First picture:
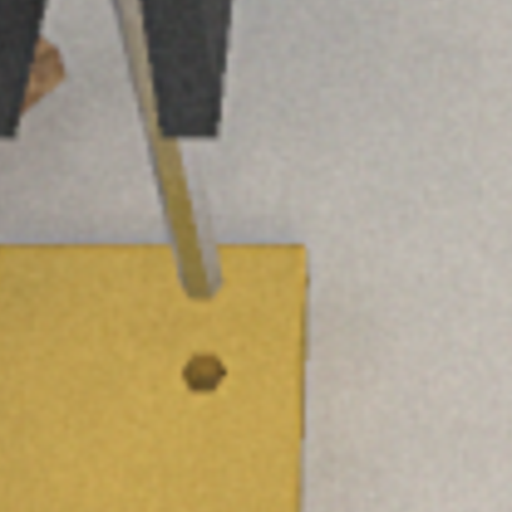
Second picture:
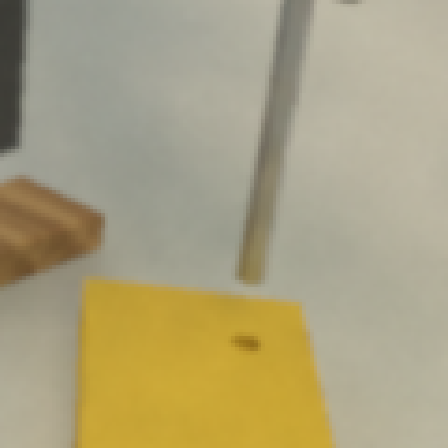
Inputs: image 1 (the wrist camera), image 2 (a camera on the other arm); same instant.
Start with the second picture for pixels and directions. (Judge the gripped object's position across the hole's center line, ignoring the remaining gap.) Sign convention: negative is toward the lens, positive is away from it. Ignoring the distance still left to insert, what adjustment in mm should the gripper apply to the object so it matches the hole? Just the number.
-5.7

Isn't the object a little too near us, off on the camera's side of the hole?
No

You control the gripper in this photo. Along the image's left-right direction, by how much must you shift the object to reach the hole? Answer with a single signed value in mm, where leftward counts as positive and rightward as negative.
-1.0 mm

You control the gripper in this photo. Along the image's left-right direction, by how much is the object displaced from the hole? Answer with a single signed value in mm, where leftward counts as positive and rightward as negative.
+1.0 mm

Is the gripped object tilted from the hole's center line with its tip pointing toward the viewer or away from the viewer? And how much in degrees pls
0.0°

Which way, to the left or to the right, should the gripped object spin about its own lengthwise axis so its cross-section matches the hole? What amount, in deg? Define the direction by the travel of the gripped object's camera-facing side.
Hard to tell from this view: somewhere between 19.0° left and 9.0° right. I'd look again from closer, or from another side.

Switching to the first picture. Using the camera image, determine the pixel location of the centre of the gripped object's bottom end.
[202, 284]

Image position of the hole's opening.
[203, 372]

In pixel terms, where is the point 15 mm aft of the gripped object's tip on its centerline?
[184, 202]

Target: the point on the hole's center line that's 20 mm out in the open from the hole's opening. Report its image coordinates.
[179, 271]

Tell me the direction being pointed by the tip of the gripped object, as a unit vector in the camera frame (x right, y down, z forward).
[0.00, 0.59, 0.81]

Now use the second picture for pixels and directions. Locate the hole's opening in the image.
[246, 342]

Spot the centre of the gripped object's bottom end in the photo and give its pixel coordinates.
[250, 280]

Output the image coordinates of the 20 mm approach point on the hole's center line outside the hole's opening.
[274, 195]

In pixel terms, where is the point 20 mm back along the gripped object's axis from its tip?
[276, 132]

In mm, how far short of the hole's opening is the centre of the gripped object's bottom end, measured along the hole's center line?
5.7 mm

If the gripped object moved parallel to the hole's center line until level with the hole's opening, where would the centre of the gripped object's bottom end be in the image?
[242, 319]

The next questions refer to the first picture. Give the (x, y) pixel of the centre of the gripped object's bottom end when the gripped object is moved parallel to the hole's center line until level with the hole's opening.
[208, 312]
